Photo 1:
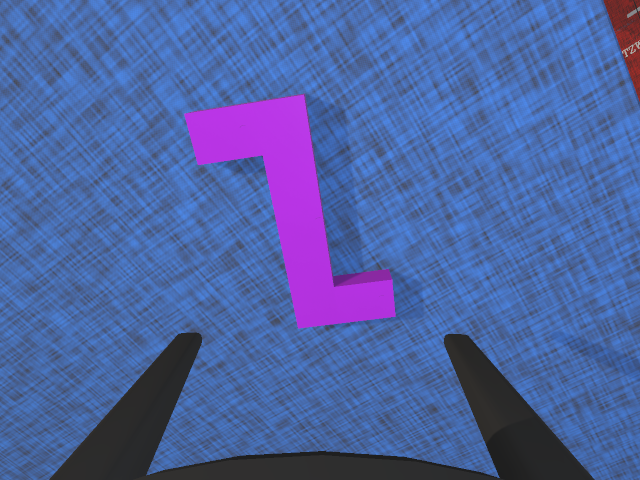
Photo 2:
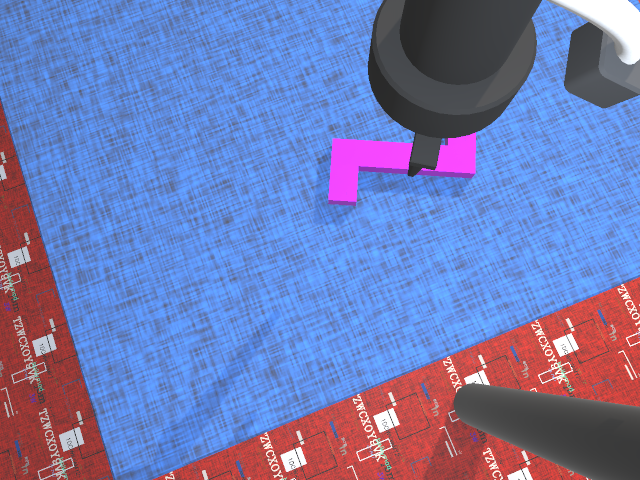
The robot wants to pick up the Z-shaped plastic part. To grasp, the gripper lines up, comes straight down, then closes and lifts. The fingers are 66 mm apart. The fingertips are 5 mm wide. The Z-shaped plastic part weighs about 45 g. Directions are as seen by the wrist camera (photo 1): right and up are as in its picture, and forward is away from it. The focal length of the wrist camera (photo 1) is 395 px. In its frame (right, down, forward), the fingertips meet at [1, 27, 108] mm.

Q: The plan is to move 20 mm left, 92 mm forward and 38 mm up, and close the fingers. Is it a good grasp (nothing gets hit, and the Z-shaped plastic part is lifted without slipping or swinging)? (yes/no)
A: yes

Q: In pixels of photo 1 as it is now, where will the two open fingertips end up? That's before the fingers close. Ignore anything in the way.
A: [217, 217] and [347, 217]

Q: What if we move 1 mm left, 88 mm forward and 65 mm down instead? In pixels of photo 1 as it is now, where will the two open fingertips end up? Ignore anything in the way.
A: [253, 425] and [387, 425]

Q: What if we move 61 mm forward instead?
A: [244, 302] and [399, 303]

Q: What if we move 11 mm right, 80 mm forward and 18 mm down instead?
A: [276, 334] and [414, 335]

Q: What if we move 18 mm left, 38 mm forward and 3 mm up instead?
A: [182, 304] and [362, 304]
